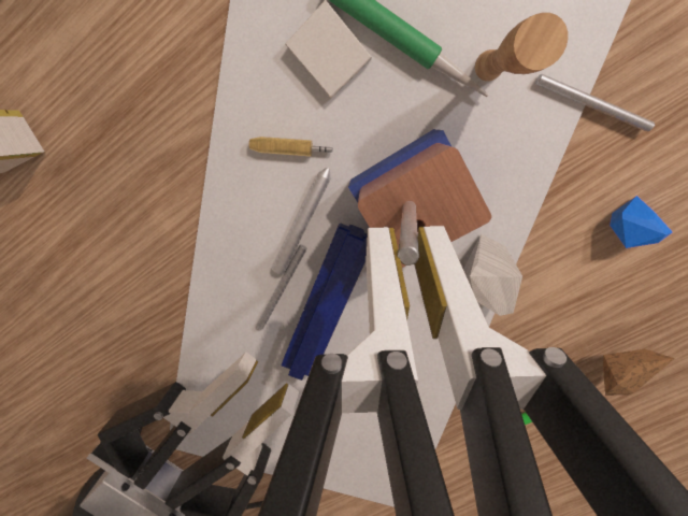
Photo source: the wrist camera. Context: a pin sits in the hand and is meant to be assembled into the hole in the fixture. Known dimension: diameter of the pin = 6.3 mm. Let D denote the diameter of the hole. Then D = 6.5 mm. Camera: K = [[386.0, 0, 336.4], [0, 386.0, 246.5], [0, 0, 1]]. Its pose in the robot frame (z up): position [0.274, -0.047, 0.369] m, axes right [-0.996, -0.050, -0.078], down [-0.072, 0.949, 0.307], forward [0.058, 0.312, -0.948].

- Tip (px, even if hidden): [409, 206]
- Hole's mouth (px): [418, 226]
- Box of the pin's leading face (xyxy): [403, 201, 414, 212]
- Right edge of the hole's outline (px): [425, 226]
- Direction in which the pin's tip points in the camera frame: [0.18, -0.30, 0.94]
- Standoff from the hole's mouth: 0 mm
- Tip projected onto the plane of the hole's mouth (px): [409, 206]
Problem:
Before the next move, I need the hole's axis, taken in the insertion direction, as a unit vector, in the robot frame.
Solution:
[0.00, 0.00, -1.00]
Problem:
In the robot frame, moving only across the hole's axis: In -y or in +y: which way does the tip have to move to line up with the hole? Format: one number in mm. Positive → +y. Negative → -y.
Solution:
9
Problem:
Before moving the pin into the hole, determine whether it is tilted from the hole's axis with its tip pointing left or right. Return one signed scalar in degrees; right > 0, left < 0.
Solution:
6
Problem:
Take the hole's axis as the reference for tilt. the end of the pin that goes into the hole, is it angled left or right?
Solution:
right
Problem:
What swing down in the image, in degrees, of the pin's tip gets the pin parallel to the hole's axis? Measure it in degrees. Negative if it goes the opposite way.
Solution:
0
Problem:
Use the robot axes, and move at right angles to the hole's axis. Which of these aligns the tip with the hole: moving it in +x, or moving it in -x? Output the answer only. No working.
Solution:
-x
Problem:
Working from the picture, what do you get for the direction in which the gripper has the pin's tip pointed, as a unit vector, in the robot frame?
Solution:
[-0.10, 0.00, -0.99]
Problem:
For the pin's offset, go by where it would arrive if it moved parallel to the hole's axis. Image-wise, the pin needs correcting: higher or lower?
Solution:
Lower
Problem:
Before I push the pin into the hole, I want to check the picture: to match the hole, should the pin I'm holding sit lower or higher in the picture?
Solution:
lower
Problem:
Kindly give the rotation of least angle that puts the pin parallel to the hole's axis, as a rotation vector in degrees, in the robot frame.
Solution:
[0, -6, 0]
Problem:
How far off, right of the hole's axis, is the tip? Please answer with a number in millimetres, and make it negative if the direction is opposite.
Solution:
-5
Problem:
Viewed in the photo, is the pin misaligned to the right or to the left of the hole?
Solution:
Left
